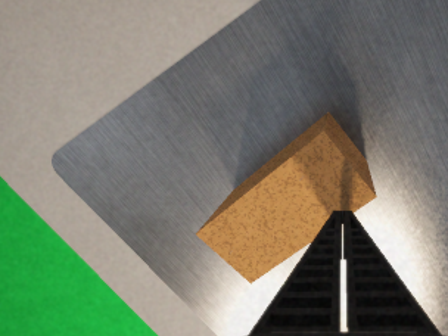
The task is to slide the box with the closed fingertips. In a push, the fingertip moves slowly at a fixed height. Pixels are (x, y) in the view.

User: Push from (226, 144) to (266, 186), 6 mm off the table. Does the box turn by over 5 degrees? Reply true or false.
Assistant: true
